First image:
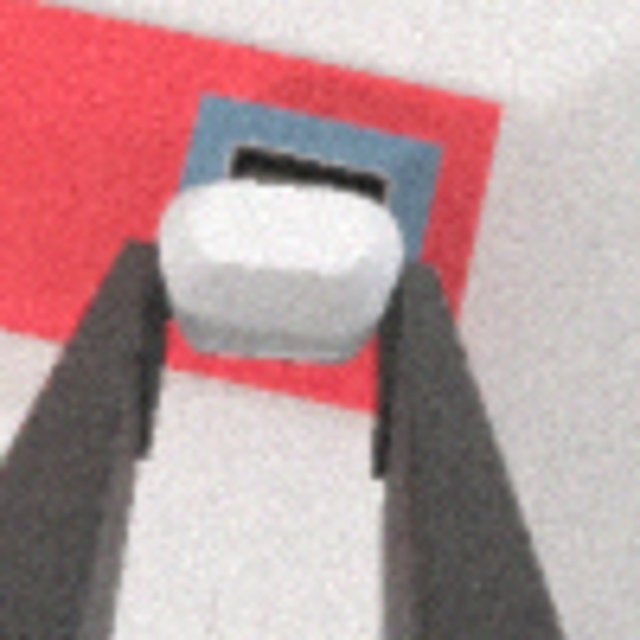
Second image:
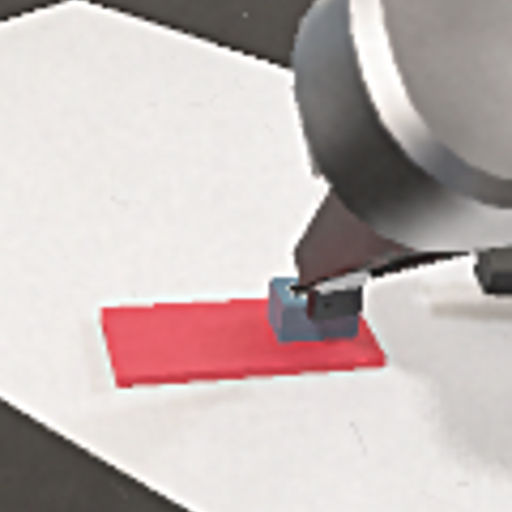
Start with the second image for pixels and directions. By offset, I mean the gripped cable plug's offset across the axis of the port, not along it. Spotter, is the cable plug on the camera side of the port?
Yes
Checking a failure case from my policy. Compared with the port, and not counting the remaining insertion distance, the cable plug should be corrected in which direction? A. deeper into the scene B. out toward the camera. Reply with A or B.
A
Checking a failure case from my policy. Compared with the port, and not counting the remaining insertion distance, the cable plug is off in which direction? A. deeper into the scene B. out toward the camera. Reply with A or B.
B
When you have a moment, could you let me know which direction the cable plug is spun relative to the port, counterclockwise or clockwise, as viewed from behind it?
Counterclockwise
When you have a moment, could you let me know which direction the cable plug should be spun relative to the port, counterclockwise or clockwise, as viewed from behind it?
Clockwise
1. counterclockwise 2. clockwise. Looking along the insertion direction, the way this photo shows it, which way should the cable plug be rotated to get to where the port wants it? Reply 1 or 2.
2
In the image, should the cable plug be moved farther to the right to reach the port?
No
